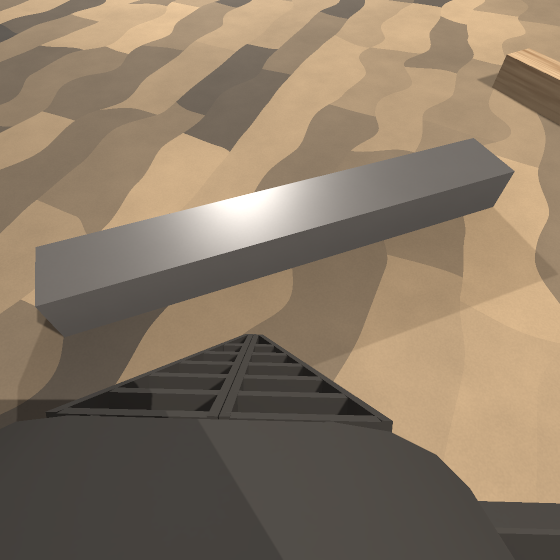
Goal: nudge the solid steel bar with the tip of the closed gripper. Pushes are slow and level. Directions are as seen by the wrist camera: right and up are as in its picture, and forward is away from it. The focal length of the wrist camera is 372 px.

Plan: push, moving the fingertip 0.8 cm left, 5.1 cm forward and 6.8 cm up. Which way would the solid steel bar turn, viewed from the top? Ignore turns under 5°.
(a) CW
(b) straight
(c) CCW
a

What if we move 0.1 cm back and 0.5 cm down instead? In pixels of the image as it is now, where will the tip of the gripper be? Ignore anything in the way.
(252, 370)

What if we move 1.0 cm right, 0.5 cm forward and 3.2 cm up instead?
(283, 262)
